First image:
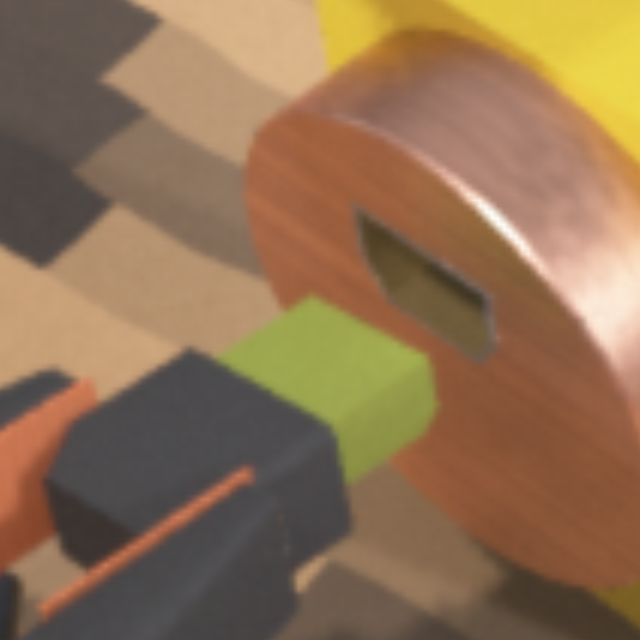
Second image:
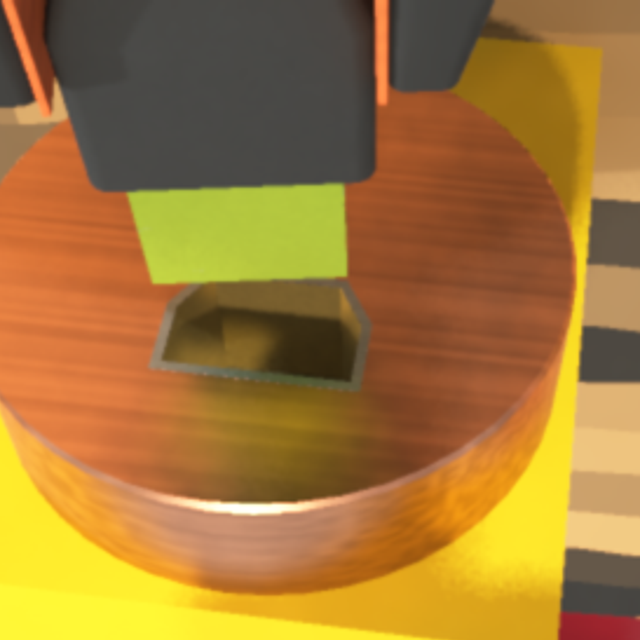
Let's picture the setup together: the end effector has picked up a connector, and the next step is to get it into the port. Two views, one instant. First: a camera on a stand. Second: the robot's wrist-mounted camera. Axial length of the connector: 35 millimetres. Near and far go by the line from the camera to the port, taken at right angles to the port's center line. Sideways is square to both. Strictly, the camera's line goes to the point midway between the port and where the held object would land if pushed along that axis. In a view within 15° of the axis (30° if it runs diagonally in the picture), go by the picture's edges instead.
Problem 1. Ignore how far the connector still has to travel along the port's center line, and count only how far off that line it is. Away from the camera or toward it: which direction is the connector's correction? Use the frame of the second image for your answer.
Toward the camera.
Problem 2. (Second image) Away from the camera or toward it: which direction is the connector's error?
Away from the camera.
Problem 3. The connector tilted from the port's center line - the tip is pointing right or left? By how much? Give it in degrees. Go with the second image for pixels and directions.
right, 1°
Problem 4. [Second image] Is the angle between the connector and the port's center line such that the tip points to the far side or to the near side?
far side
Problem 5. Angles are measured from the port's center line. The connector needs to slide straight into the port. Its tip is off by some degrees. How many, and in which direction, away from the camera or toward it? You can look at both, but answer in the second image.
7 degrees, away from the camera.
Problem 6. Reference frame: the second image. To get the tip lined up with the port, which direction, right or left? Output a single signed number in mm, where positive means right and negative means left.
0.5
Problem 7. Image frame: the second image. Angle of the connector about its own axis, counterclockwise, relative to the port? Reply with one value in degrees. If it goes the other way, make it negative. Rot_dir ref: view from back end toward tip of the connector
10
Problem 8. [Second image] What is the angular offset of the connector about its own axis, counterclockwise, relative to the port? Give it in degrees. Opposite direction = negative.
10
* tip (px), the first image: (378, 367)
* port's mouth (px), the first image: (426, 289)
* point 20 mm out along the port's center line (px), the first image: (279, 406)
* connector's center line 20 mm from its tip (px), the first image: (225, 468)
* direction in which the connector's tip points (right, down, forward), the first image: [0.67, -0.45, 0.59]
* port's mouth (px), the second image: (266, 325)
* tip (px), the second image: (250, 233)
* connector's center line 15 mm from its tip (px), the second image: (232, 114)
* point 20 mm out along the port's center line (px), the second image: (248, 161)
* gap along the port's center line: 8.5 mm
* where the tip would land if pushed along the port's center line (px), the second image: (257, 297)
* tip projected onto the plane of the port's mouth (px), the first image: (439, 318)
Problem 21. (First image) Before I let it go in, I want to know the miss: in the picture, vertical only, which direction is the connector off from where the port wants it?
Down
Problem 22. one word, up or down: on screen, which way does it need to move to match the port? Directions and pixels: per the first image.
up
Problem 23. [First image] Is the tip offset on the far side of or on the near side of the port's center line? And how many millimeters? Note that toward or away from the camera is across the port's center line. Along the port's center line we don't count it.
far side, 1.9 mm
